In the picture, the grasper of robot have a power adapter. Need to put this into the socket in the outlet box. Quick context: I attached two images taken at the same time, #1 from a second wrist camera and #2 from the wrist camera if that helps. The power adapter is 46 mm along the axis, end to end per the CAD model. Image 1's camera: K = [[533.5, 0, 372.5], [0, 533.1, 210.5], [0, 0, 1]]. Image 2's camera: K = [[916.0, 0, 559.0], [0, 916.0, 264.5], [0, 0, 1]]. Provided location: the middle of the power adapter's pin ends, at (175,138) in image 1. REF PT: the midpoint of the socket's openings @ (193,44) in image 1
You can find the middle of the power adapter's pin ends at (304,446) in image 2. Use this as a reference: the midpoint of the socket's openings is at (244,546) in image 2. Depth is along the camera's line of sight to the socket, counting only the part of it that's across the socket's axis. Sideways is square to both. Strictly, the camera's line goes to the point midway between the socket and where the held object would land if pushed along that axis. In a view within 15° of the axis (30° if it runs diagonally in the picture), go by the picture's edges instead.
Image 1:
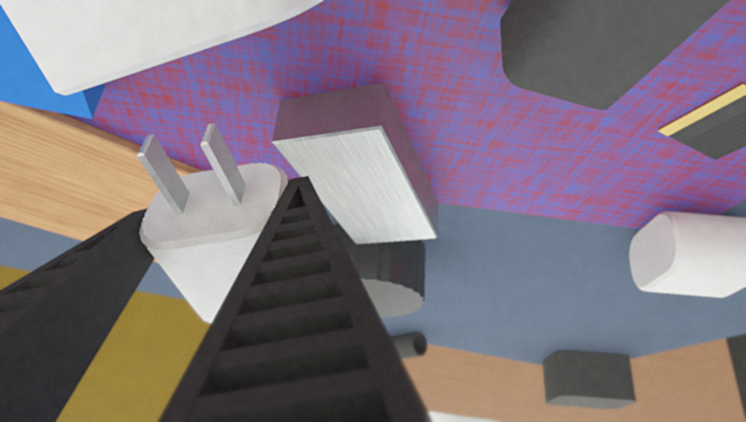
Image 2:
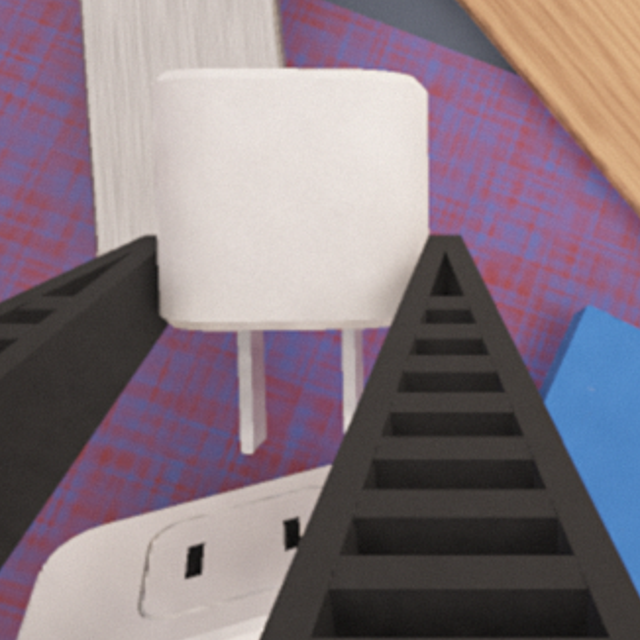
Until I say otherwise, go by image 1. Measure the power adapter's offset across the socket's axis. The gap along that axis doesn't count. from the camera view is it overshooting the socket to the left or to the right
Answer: to the left
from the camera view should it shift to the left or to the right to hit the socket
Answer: to the right
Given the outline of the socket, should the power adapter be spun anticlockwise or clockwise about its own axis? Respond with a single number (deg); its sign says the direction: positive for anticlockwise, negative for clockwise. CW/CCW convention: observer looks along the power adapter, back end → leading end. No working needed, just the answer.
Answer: 12.5
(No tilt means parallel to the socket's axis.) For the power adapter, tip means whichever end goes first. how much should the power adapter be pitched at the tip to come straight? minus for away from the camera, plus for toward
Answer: -18.9°
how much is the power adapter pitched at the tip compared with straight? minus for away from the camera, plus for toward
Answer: +18.9°
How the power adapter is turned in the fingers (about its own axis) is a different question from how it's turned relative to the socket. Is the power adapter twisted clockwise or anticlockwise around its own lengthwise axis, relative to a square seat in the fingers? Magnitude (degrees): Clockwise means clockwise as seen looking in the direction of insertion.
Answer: anticlockwise, 3.9 deg
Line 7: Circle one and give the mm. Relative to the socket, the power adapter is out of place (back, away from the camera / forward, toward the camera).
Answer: Back, away from the camera, 4.8 mm
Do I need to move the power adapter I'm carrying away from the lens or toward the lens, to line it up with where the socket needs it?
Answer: I need to move it toward the lens.
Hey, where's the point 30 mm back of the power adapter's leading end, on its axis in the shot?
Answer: (236,241)
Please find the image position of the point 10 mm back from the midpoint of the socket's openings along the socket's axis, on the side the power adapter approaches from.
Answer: (219,98)
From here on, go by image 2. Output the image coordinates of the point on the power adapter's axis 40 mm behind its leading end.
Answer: (296,132)
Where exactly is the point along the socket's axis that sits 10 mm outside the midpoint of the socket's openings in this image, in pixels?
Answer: (225,485)
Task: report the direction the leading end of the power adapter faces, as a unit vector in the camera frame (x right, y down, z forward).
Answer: [0.00, 1.00, 0.08]
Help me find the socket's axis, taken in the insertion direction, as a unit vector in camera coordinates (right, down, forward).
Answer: [0.11, 0.92, 0.38]
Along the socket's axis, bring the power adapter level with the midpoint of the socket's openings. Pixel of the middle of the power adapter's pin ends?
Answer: (328,536)
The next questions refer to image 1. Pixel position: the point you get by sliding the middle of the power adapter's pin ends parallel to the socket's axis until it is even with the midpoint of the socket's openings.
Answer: (136,65)
